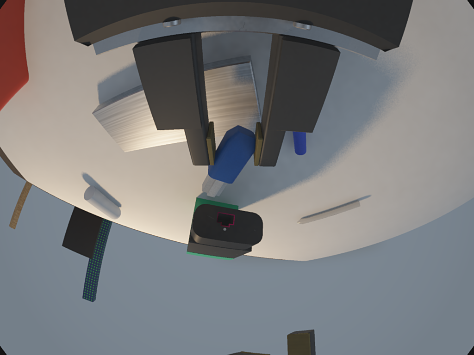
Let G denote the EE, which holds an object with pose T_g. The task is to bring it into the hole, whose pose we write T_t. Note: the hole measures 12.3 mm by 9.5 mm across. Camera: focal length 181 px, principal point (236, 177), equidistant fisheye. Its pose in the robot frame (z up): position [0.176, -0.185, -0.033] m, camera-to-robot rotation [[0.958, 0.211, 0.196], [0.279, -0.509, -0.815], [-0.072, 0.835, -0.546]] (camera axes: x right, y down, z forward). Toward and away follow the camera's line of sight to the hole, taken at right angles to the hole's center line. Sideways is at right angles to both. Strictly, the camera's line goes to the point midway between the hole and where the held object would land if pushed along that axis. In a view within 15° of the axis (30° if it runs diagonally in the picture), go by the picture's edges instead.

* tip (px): (210, 190)
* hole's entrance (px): (225, 218)
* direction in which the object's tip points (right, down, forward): [-0.47, 0.68, 0.56]
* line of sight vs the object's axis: 48°
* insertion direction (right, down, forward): [-0.28, 0.51, 0.81]
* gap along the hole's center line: 26 mm
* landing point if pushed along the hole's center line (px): (205, 205)
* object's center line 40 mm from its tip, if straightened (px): (224, 150)

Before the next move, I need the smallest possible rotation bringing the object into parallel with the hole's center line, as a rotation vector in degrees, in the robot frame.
[18, 0, 12]

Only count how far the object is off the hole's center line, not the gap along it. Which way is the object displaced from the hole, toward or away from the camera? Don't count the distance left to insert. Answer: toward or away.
away

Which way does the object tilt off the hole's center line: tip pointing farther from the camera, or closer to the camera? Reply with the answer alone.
closer

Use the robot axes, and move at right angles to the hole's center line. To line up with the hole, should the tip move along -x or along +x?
+x

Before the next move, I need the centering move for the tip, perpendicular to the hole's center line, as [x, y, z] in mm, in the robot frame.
[17.0, 0.0, 7.4]

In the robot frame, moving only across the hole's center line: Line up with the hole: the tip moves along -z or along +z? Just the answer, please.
+z

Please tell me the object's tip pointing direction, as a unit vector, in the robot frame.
[-0.20, -0.93, 0.30]

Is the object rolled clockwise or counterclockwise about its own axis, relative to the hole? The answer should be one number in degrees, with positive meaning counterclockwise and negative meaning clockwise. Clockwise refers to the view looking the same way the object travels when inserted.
+4

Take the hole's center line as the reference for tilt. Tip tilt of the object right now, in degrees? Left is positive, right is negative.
+6°
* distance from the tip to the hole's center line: 19 mm
